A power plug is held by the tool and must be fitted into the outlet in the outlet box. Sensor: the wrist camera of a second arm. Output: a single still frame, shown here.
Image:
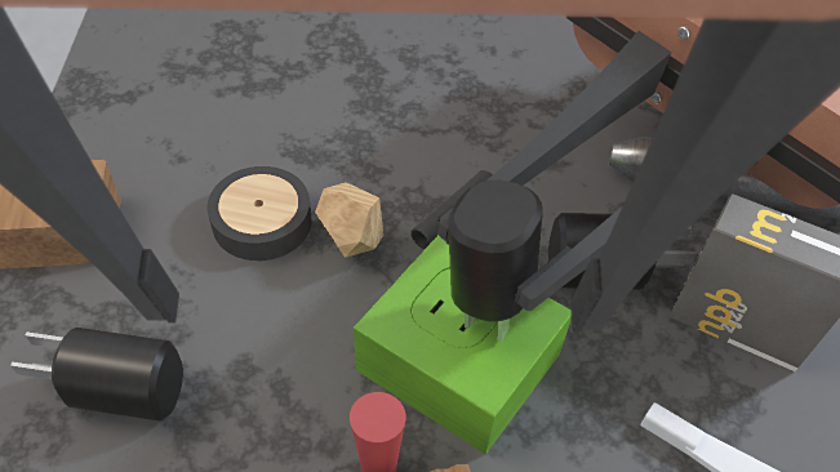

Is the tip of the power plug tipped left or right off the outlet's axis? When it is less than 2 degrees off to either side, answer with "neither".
right
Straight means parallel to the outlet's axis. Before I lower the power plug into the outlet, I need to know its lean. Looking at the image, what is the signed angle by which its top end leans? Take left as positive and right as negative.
6°
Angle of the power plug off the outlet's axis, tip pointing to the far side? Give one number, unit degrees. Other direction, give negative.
-2
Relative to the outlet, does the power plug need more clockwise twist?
Yes.
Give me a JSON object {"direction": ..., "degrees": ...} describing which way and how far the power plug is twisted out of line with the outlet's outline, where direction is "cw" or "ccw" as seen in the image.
{"direction": "ccw", "degrees": 8}
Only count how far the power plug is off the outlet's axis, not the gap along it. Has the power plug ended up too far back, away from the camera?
No
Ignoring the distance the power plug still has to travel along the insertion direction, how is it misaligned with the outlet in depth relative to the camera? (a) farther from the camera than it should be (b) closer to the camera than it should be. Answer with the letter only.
b
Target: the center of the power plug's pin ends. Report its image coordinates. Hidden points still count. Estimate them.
(492, 318)
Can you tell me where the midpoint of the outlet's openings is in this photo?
(459, 306)
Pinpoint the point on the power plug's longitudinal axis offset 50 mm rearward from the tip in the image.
(495, 220)
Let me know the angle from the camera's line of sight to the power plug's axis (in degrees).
37 degrees
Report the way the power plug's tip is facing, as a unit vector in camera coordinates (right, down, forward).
[0.08, 0.59, 0.81]
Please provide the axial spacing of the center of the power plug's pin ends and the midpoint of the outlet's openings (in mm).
1 mm
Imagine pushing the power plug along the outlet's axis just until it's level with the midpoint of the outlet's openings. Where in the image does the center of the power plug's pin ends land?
(492, 319)
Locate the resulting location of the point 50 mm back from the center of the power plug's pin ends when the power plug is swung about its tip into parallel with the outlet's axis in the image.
(510, 226)
